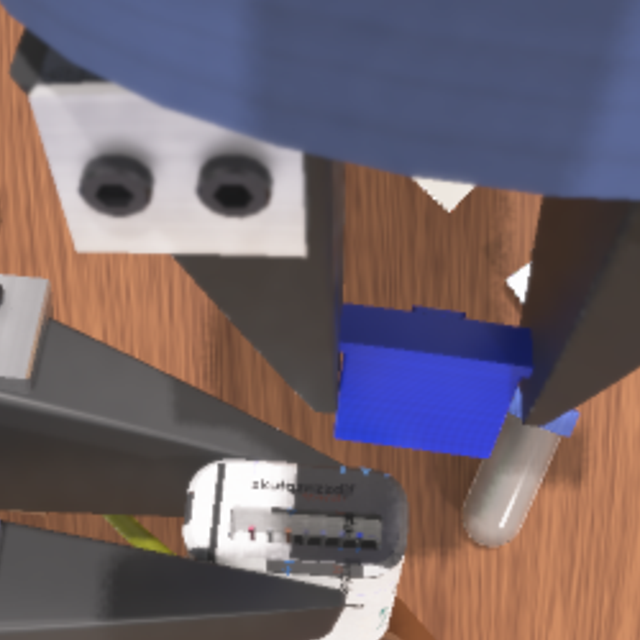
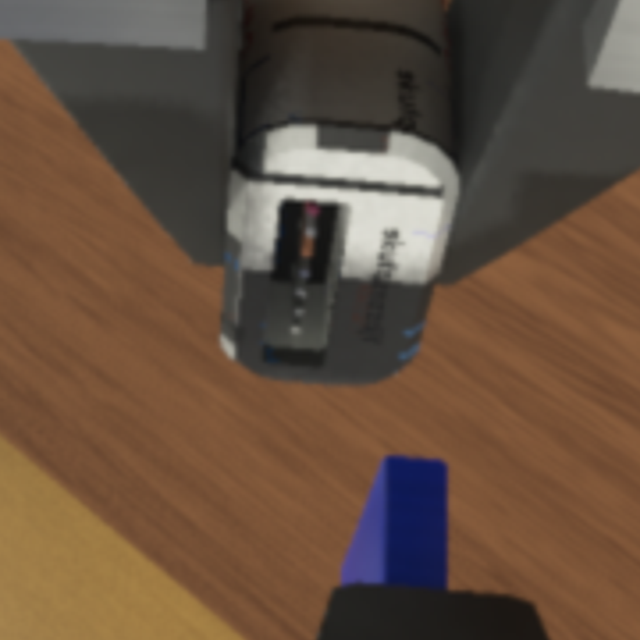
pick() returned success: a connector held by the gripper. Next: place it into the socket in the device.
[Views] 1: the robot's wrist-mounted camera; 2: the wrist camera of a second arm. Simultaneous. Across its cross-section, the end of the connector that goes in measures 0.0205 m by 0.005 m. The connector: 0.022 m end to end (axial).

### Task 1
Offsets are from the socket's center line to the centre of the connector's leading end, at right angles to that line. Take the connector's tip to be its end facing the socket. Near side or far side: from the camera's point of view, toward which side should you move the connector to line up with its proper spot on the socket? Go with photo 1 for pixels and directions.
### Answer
Near side
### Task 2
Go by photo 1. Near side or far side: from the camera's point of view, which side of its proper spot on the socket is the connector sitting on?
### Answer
Far side
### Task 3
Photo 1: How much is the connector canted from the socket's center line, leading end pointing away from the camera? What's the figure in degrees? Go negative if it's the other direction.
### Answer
0
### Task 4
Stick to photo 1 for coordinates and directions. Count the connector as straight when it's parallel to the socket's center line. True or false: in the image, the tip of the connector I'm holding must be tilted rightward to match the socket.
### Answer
True
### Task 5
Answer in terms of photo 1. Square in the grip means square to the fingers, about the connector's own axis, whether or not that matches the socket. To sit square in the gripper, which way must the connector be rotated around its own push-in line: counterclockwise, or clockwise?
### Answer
It must be rotated counterclockwise, by 3 degrees.
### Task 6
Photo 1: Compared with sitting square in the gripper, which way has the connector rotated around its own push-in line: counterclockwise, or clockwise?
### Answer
It has rotated clockwise, by 3 degrees.
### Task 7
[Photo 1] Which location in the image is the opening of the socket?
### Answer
[305, 526]
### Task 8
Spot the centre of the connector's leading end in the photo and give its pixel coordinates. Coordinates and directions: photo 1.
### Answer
[412, 433]
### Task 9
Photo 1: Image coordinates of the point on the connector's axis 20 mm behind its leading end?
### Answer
[435, 345]
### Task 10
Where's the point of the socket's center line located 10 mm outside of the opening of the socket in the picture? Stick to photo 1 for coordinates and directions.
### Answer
[306, 494]
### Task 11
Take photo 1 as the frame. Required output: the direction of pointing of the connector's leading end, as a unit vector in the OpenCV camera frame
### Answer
[0.00, 0.37, 0.93]
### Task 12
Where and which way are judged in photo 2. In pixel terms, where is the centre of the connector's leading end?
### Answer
[390, 517]
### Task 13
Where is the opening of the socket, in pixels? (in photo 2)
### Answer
[303, 288]
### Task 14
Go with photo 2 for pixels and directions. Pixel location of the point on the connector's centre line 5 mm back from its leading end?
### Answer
[390, 572]
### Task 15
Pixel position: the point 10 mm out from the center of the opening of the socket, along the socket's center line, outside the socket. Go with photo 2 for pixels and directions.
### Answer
[300, 393]
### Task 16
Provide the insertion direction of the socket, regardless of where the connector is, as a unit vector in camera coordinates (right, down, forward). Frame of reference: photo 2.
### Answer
[0.10, -0.87, 0.48]
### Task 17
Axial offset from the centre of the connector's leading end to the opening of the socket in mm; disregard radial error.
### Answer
12.3 mm
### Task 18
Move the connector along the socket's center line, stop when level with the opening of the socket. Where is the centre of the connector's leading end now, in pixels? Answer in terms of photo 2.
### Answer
[391, 393]
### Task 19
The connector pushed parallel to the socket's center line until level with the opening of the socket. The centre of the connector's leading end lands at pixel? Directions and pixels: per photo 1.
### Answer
[404, 476]
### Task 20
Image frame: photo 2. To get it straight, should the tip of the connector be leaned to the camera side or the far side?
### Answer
Lean it 2° to the far side.
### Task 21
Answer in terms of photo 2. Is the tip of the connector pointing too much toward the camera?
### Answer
Yes
